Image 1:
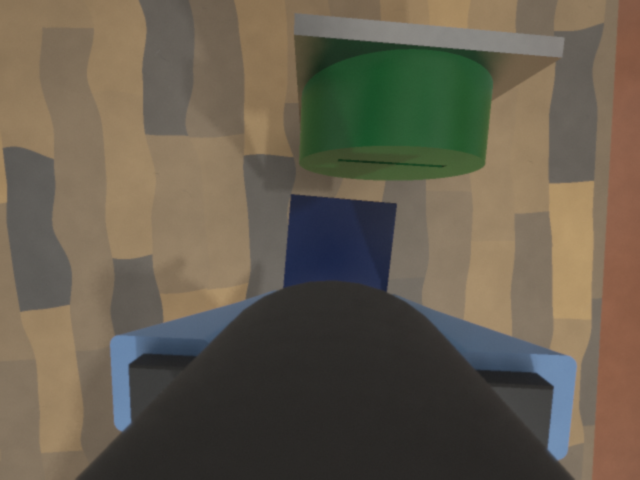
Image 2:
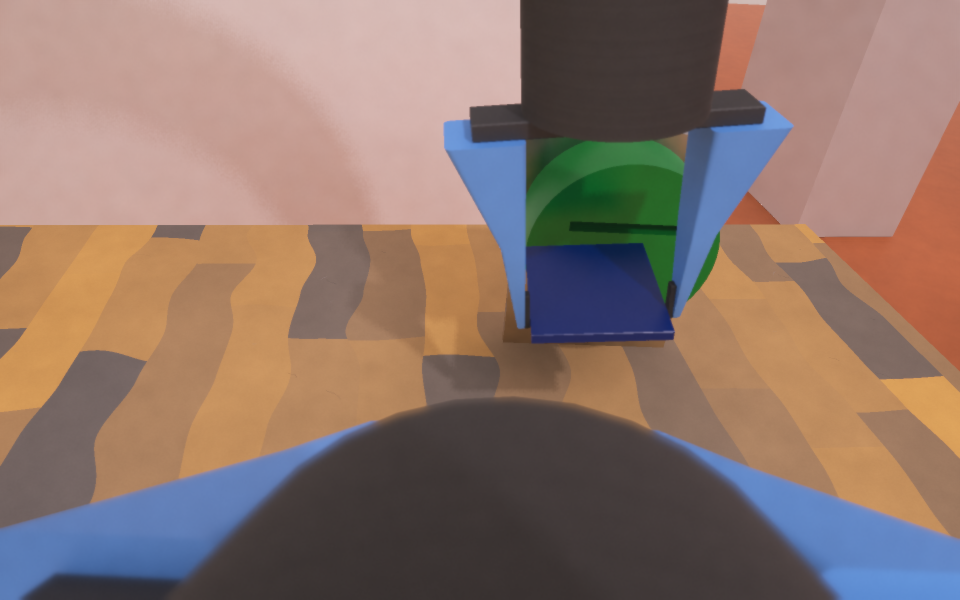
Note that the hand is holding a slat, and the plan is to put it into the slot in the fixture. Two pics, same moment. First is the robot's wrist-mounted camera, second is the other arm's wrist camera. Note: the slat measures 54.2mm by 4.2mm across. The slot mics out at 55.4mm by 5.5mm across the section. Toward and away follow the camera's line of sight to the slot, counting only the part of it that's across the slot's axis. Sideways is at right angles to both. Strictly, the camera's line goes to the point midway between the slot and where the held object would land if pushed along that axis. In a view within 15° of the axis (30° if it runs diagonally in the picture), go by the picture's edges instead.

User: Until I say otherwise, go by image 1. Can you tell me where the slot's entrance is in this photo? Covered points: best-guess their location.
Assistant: (391, 163)
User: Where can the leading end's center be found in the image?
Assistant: (343, 198)
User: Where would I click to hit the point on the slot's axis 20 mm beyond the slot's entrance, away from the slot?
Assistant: (389, 202)
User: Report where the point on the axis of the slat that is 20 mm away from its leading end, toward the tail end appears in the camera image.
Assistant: (339, 237)
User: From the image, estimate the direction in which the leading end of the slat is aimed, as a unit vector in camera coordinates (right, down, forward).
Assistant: [0.09, -0.99, -0.08]
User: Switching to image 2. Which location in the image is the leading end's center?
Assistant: (583, 248)
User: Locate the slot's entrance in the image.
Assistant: (625, 228)
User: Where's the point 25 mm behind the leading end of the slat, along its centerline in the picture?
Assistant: (589, 278)
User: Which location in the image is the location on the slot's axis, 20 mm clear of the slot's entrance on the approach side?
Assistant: (634, 249)
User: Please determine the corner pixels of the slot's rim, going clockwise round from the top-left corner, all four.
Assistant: (570, 221), (682, 226), (679, 235), (568, 231)
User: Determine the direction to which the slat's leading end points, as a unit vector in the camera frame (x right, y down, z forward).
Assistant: [0.02, -0.58, 0.81]
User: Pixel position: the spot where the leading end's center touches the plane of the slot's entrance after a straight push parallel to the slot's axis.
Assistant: (577, 227)
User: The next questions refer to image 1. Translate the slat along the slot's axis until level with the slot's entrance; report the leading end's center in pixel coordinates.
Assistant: (345, 160)
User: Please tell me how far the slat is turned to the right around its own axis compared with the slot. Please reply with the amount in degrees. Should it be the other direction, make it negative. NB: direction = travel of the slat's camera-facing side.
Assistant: -6
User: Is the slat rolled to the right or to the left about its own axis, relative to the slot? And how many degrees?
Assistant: 6° left
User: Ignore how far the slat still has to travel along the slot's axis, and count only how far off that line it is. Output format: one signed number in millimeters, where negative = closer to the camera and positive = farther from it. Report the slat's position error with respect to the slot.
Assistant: -4.4
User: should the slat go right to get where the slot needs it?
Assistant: yes
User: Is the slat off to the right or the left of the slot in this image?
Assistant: The left
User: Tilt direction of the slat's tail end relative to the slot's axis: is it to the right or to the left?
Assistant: Left
